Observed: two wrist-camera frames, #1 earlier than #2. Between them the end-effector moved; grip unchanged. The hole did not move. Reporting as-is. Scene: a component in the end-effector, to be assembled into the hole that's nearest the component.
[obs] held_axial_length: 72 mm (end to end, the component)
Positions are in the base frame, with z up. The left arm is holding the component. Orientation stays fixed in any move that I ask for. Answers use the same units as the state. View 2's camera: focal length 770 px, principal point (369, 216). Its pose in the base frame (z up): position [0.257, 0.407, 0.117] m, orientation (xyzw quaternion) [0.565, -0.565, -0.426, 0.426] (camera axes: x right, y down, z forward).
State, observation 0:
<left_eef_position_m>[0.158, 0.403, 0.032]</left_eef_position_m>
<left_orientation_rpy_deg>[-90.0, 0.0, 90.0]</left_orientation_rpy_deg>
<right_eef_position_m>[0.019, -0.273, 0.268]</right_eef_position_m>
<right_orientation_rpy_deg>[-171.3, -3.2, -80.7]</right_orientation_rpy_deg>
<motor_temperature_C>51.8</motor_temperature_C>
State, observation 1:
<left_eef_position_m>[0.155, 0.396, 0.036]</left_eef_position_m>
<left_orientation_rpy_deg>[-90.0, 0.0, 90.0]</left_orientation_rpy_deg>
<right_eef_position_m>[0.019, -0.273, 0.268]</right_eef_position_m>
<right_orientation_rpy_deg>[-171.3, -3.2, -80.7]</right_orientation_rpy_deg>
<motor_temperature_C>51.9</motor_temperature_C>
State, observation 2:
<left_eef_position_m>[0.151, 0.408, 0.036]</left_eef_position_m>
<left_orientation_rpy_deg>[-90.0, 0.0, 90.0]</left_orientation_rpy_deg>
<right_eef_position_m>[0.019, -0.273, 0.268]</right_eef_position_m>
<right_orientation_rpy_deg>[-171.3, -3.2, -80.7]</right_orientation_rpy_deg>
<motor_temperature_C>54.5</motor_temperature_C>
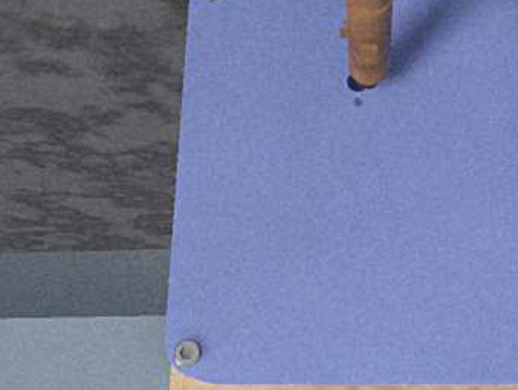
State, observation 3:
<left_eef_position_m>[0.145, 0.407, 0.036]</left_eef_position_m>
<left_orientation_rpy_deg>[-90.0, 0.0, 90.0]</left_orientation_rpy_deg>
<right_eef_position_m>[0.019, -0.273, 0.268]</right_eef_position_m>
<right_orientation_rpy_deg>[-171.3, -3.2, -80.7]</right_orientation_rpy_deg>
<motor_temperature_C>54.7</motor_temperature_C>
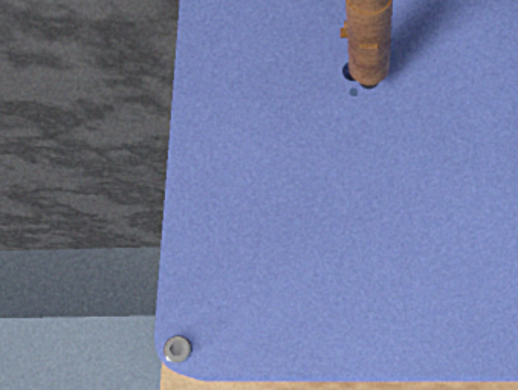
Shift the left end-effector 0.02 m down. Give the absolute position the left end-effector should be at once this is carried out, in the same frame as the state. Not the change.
[0.145, 0.407, 0.016]
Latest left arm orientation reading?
[-90.0, 0.0, 90.0]
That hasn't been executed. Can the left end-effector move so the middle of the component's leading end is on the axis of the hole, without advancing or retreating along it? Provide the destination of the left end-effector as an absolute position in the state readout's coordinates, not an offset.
[0.145, 0.411, 0.033]
